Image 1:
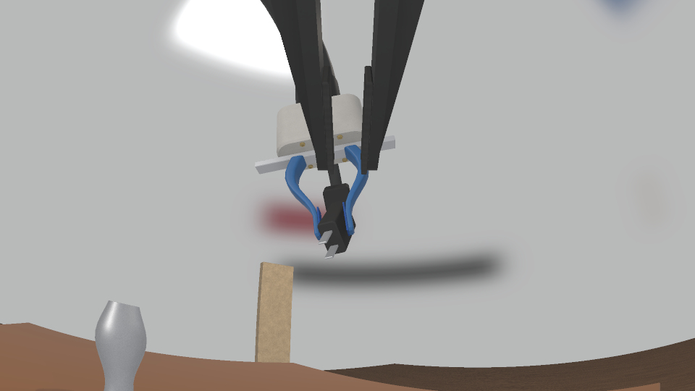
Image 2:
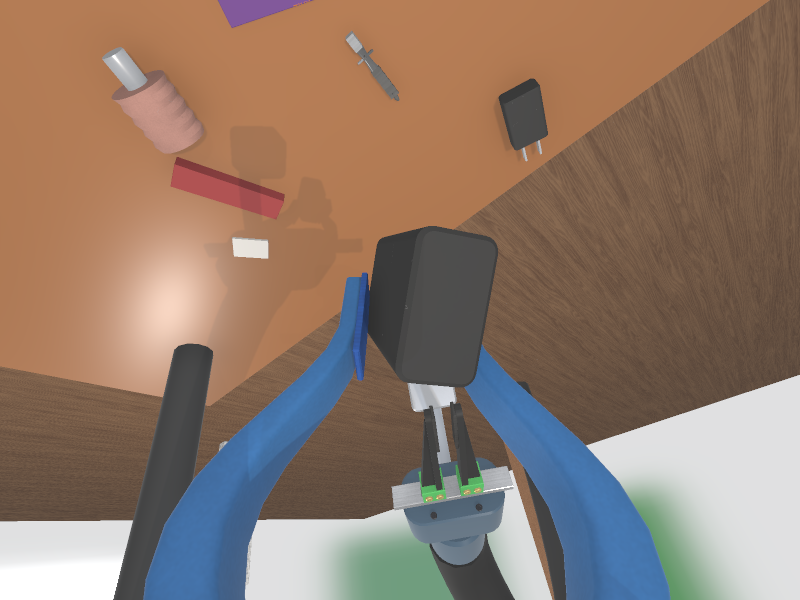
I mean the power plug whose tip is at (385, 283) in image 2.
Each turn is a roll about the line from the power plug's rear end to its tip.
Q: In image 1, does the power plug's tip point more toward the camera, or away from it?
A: toward
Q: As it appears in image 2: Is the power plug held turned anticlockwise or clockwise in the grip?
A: clockwise
